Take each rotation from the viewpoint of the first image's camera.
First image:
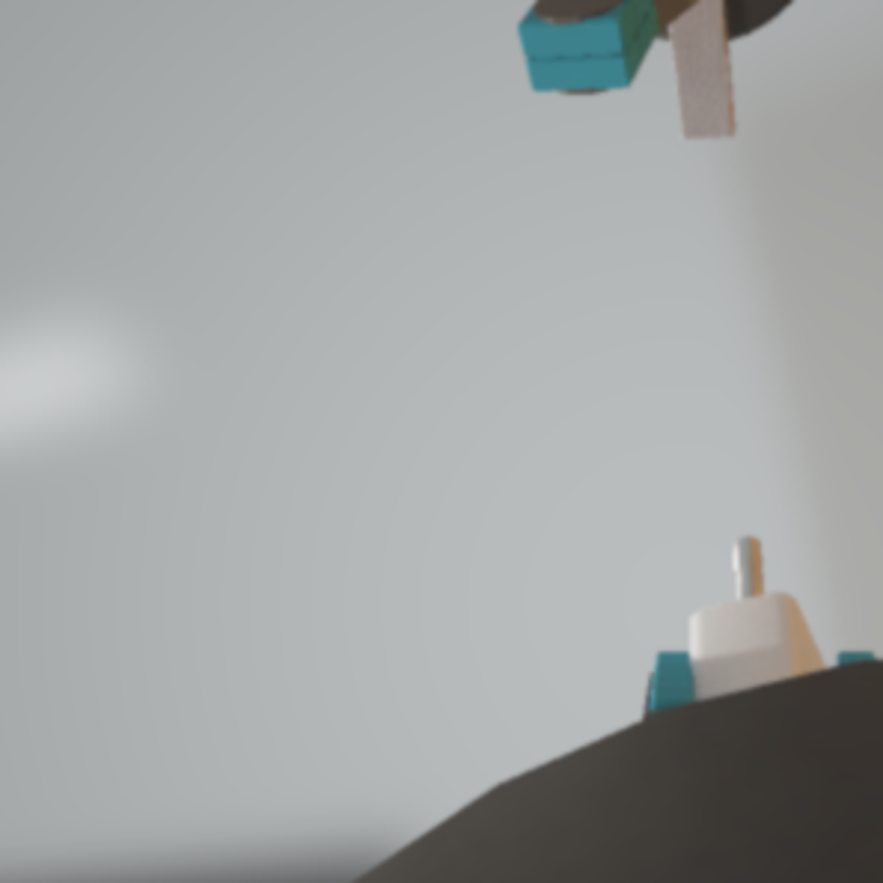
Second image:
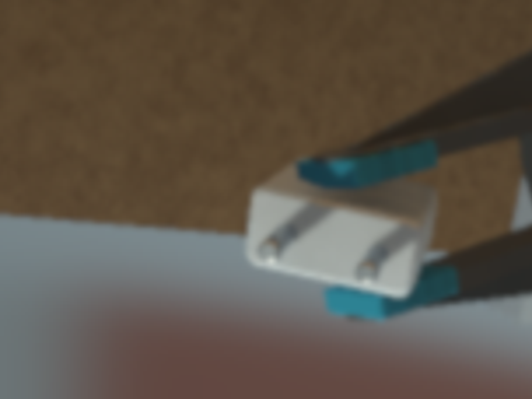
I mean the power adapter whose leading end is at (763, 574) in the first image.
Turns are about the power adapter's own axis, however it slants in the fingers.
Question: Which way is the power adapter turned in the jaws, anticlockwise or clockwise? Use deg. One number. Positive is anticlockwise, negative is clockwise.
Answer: 20
